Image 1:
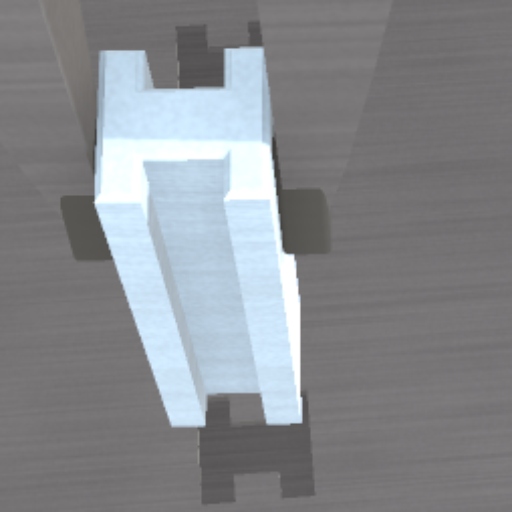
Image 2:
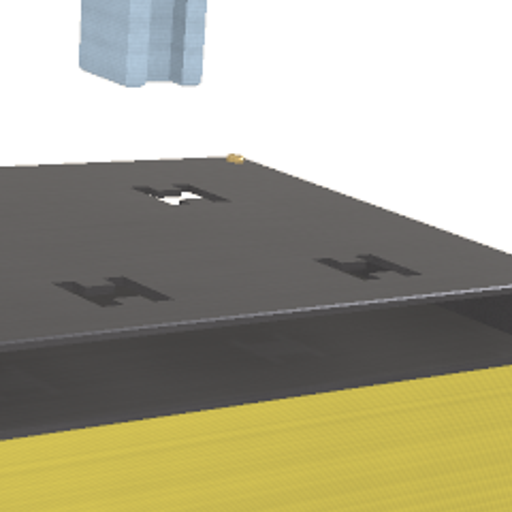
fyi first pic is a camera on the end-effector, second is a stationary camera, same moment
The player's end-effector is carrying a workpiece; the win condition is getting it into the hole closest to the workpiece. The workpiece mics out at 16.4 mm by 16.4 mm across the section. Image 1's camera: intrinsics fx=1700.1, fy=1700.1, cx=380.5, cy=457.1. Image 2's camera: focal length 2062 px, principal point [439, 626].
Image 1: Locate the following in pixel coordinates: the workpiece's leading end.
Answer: [237, 367]

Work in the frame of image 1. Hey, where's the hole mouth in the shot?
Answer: [254, 446]

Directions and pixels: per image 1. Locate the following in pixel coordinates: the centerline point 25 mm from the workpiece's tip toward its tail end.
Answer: [218, 284]

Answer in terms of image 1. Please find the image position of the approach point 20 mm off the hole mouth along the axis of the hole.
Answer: [246, 399]

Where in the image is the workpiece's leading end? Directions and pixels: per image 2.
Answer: [139, 78]

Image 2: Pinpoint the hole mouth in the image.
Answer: [113, 291]

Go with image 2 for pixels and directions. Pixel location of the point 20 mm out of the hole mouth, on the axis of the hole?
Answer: [120, 189]

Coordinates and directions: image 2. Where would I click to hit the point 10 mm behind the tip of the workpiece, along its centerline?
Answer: [142, 23]

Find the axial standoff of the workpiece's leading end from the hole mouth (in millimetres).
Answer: 41.7 mm

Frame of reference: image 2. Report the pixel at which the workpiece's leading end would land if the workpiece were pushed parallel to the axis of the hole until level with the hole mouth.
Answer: [124, 296]

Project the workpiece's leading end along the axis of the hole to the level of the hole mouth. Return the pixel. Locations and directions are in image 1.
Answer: [255, 471]

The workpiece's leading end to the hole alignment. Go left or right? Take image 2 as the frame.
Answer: Left

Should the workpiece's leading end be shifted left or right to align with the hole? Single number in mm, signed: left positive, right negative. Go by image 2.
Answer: 2.2

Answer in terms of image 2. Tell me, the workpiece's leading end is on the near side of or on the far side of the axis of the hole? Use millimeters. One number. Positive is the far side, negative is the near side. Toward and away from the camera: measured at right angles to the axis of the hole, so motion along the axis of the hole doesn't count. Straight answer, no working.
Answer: -3.3

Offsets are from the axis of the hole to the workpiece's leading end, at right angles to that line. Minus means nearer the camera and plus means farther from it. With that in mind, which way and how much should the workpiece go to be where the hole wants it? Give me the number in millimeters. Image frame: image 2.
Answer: +3.3 mm

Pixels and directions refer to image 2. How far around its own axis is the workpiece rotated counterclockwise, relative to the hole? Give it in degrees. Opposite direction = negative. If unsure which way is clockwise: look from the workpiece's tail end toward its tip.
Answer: -4

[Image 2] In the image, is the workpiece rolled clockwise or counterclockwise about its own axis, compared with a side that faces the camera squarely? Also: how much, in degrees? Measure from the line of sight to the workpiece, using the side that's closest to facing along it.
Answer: Counterclockwise, 33 degrees
